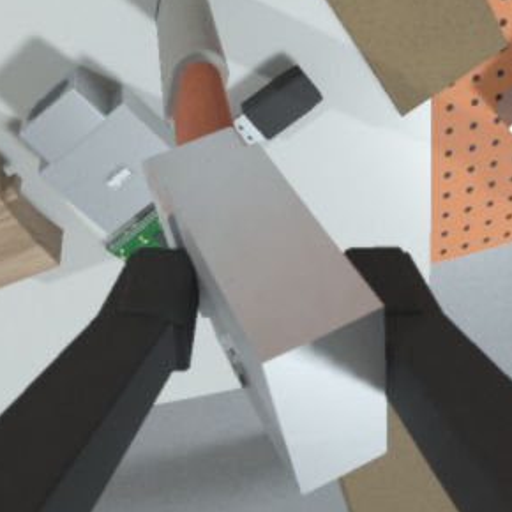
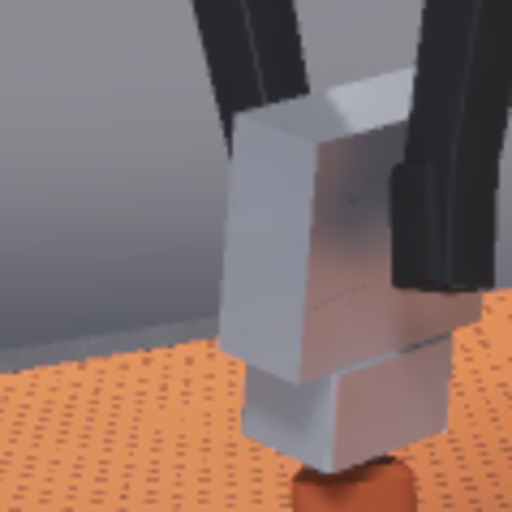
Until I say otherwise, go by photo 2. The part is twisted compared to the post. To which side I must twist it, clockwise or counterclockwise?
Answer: Clockwise
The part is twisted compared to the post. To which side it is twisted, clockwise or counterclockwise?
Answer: Counterclockwise
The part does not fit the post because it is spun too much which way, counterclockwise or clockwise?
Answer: counterclockwise
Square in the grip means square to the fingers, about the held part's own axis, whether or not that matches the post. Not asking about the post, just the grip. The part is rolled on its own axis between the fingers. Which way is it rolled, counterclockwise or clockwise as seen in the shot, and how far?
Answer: Counterclockwise, 8°
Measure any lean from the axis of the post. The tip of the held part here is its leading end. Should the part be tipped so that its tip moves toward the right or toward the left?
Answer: Its tip should move toward the right.
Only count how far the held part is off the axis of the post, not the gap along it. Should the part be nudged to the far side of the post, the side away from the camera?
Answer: No
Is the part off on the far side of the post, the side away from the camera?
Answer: Yes
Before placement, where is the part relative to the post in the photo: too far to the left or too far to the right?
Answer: It's too far to the left.
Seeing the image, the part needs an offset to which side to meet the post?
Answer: The right
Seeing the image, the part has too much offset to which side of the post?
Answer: The left
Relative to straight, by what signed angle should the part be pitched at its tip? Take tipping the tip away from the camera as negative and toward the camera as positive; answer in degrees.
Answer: +13°
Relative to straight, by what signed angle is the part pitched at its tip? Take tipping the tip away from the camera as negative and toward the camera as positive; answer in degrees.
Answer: -13°
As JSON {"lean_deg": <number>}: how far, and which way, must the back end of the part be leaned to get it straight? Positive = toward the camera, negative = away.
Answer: {"lean_deg": -13}
